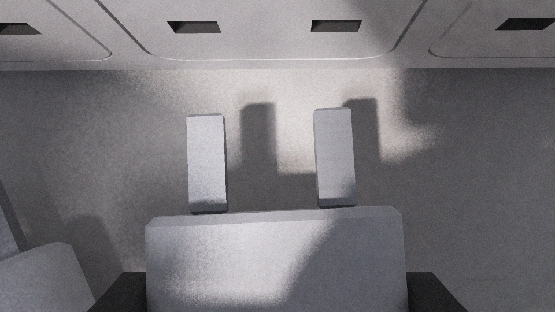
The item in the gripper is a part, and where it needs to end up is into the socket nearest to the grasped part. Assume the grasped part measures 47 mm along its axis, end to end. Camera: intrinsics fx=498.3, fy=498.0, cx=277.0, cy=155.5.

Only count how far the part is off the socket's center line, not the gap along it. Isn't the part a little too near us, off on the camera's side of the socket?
No

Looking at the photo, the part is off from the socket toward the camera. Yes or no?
No

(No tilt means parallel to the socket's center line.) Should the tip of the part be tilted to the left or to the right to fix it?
The tip should be tilted to the right.

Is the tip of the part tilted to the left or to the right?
The tip is tilted to the left.

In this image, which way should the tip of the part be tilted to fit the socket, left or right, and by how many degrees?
Right, 3 degrees

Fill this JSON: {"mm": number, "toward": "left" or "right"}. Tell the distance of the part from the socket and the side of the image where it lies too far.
{"mm": 0.6, "toward": "right"}

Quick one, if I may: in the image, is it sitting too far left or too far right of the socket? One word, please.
right
